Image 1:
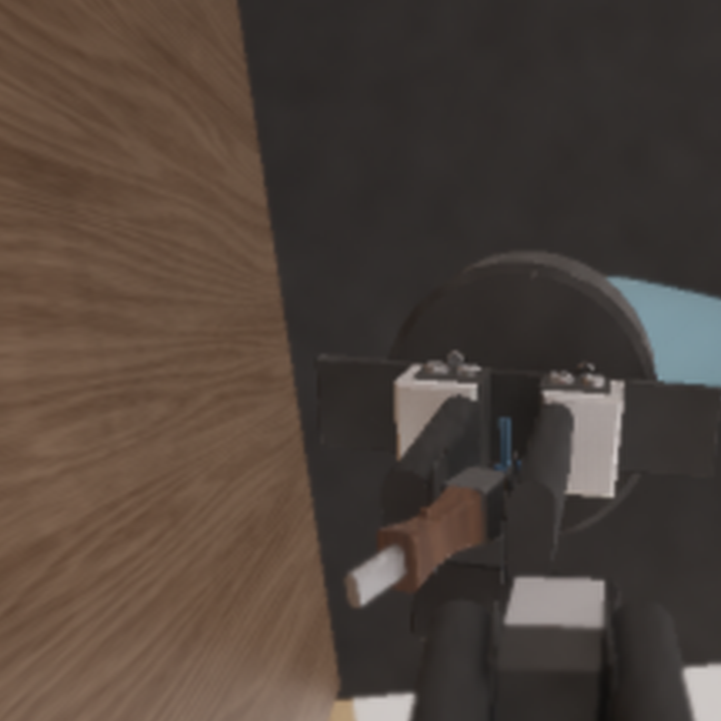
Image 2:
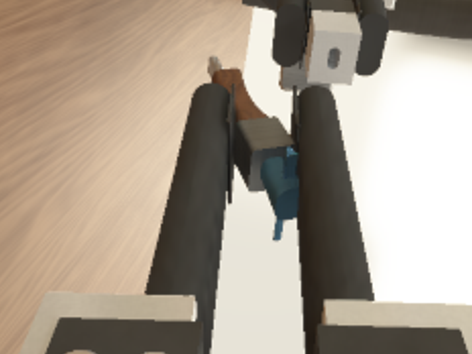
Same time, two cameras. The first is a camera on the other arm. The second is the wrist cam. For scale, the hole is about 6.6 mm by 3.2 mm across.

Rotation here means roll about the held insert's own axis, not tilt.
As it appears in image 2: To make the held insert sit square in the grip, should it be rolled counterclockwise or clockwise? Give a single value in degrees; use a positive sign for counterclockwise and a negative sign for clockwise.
4

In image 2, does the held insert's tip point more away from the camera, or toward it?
Away
